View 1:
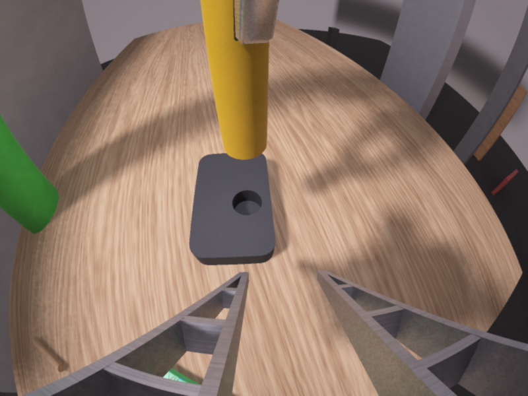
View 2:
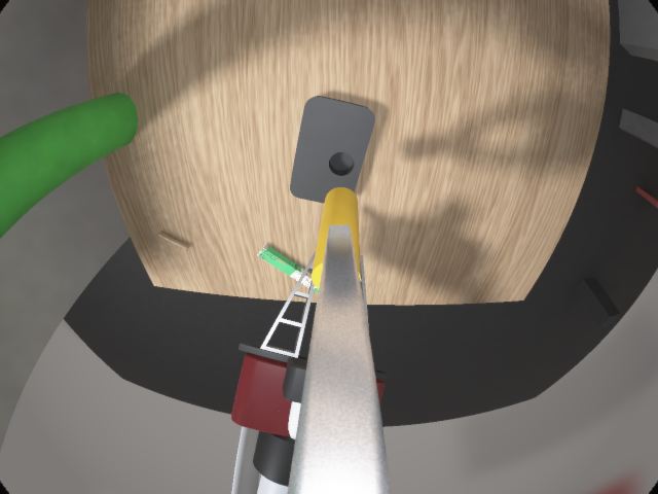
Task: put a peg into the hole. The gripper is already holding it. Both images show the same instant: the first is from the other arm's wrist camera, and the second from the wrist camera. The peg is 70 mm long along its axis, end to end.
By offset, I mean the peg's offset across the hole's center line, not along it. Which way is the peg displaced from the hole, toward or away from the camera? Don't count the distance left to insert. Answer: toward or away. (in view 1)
toward
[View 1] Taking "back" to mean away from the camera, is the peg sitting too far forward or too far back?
too far forward
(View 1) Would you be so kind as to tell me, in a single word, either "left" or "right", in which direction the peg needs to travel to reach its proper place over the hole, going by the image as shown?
left
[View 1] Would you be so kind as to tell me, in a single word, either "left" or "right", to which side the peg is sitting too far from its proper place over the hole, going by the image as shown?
right
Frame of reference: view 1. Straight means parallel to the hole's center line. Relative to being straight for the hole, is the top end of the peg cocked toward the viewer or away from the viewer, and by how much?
Toward the viewer, 2°
